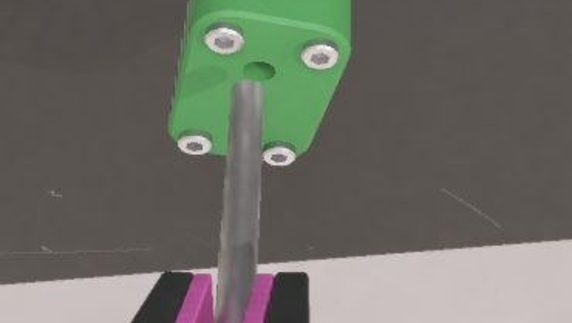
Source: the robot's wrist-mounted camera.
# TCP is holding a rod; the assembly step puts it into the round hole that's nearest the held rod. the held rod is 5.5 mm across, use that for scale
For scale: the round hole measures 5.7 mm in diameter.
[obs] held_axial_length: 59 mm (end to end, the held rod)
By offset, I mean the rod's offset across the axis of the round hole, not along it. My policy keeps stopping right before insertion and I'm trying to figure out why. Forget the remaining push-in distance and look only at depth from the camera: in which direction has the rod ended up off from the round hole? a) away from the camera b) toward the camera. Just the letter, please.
b
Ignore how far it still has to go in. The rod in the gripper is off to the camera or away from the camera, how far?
To the camera, 3.5 mm.
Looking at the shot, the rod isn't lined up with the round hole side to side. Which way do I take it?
Right
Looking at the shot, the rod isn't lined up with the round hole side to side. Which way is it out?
Left
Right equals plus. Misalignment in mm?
-1.6 mm
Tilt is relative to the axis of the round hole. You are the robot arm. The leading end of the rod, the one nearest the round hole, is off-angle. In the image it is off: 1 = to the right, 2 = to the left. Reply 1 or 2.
2
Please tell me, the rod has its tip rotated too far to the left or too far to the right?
Too far to the left.
